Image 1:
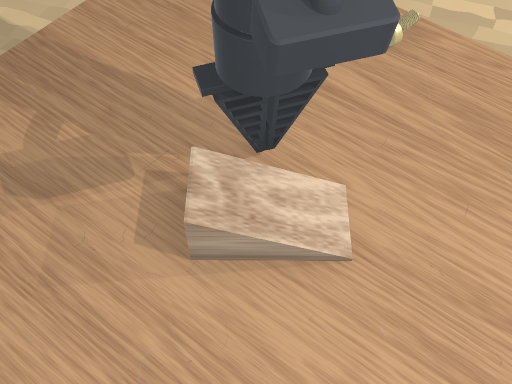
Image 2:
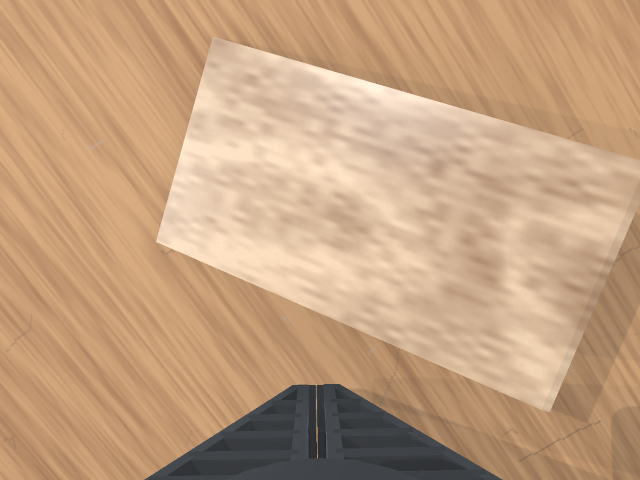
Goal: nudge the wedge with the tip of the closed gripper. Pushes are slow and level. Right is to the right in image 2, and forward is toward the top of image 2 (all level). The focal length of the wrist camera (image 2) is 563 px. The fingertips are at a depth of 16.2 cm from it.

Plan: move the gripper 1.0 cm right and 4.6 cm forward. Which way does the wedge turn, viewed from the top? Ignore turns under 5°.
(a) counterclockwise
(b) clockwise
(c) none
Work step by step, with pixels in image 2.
The push goes from [316, 397] to [351, 241].
In image 2, it goes mostly up.
The center of mass is at [418, 222].
The push's line passes left of the center of mass.
Pushing up, left of the center of mass, turns it clockwise.
Answer: b
